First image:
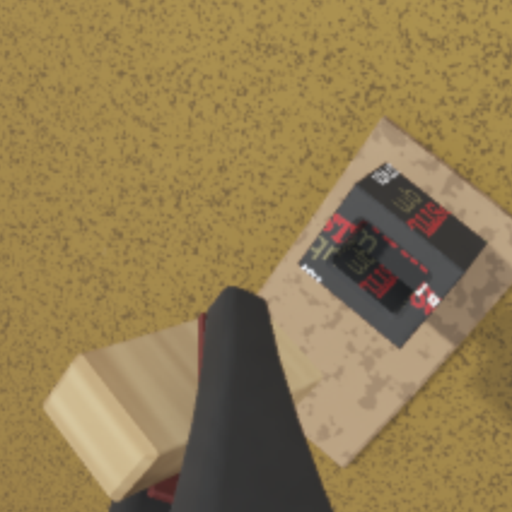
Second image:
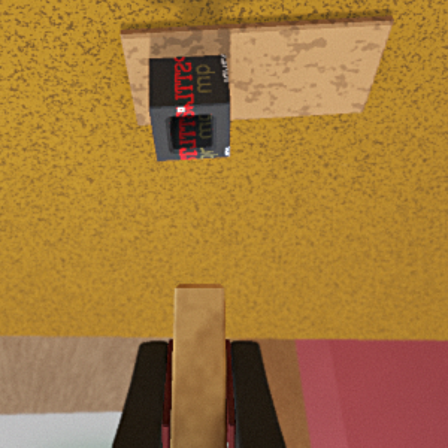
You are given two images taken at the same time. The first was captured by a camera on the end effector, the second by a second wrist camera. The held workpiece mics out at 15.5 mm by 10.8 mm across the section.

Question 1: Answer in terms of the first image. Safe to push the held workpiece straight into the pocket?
Not yet. Tilt the held workpiece's tail end 7° to the right and 9° toward the bottom of the picture, pivoting on its tip. Shift the held workpiece 0.8 mm to the right. Then push it straight in.
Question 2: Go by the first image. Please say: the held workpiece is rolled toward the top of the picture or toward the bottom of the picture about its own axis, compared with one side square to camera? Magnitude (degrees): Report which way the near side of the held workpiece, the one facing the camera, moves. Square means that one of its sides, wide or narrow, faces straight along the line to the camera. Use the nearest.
Up, 22°
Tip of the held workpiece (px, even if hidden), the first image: (272, 359)
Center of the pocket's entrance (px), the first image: (377, 269)
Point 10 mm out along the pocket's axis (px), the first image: (357, 288)
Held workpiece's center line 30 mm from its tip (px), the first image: (135, 414)
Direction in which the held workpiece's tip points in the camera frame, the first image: [0.61, 0.02, 0.79]
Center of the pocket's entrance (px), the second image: (191, 134)
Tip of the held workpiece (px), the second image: (199, 289)
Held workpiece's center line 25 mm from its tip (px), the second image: (199, 416)
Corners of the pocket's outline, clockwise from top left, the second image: (168, 118), (212, 115), (213, 149), (172, 152)
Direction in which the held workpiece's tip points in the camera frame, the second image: [-0.01, -0.88, 0.47]
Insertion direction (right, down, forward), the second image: [-0.07, -0.77, 0.63]
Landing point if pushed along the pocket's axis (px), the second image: (191, 136)
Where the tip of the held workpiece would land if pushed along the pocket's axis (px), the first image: (374, 266)
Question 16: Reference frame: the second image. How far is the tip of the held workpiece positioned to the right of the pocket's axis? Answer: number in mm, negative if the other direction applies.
0.0
